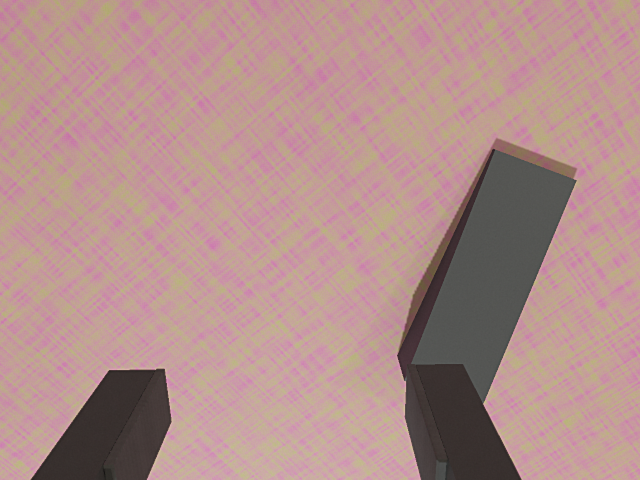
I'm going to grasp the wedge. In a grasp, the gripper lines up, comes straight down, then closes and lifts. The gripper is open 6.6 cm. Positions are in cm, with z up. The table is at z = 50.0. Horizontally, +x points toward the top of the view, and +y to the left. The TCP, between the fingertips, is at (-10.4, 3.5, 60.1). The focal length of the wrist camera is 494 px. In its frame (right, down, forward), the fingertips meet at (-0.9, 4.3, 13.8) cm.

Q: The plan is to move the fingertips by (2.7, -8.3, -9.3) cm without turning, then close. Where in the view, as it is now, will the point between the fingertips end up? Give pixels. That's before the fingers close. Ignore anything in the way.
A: (485, 213)

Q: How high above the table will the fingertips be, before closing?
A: 0.8 cm

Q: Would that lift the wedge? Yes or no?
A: No

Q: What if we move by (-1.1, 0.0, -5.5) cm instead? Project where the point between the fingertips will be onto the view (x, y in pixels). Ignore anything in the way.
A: (295, 333)

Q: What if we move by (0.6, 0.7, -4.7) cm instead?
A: (274, 302)

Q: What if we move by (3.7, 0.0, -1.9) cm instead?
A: (288, 245)

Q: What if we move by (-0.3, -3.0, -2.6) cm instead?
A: (382, 351)

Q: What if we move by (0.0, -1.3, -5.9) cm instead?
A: (330, 302)

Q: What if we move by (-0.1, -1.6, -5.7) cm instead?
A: (337, 306)
